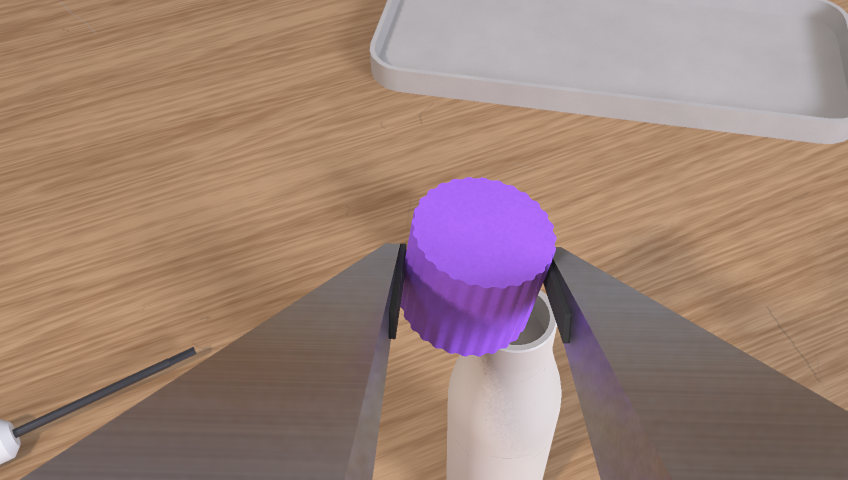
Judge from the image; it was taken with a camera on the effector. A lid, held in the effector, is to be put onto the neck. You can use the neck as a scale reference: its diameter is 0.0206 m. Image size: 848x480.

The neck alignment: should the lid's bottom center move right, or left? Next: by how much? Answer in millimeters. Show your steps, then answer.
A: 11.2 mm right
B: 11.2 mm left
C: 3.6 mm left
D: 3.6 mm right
Bottom at (464, 300), neck at (514, 315)
Gap along the axis ≈ 30.0 mm
Pushed straight on, it lands at (461, 375)
Its miss has a component of 47.9 px left
Scale that way ≈ 4.29 px/mm
Offset = 47.9 / 4.29 = 11.2 mm
Answer: A
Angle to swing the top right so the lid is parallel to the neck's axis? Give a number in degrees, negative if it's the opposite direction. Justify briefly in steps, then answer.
Bottom at (464, 300)
20 mm back along its center line: (483, 234)
If it were straight, that would be at (467, 236)
The difference has a component of 15.8 px right
At about 5.59 px/mm, that's 15.8 / 5.59 = 2.8 mm
Its top leans asin(2.8 / 20) = 8° that way, so its bottom points left
Answer: -8
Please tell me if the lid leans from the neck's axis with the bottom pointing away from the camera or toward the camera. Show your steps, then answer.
If it were straight, the lid would be seen about 35° from end-on
It's seen about 37° from end-on
Its top leans 37 - 35 = 2° away from the camera, so its bottom points toward the camera
Answer: Toward
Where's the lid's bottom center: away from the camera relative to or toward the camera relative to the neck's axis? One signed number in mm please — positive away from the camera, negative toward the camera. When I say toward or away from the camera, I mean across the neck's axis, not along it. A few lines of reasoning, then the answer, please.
Bottom at (464, 300), neck at (514, 315)
Gap along the axis ≈ 30.0 mm
Pushed straight on, it lands at (461, 375)
Its miss has a component of 65.6 px toward the camera
Scale that way ≈ 3.66 px/mm
Offset = 65.6 / 3.66 = 17.9 mm
Answer: -17.9
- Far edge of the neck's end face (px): (517, 282)
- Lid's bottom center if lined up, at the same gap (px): (525, 235)
